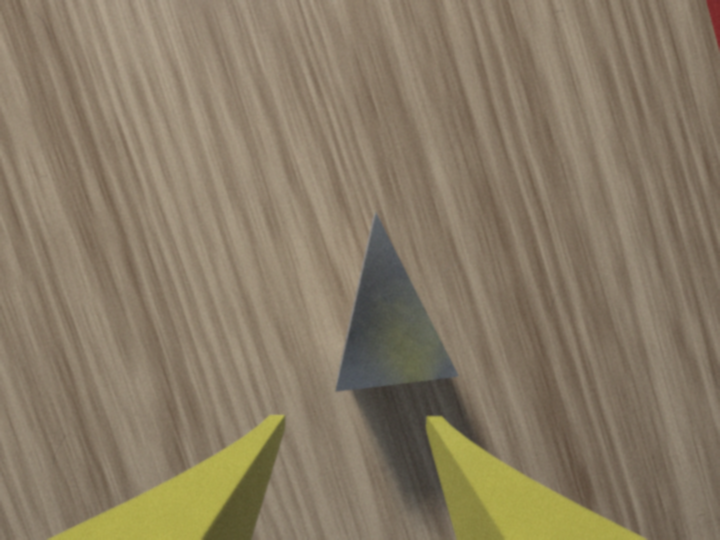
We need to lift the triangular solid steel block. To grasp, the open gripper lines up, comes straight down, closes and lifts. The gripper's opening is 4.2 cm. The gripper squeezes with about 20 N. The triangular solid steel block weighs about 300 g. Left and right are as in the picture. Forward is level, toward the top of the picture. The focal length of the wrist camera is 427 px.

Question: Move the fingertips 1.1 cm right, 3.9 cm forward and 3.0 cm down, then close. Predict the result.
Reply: It's held firmly, and lifts cleanly.

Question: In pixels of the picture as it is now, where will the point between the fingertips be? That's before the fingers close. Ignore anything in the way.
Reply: (385, 282)
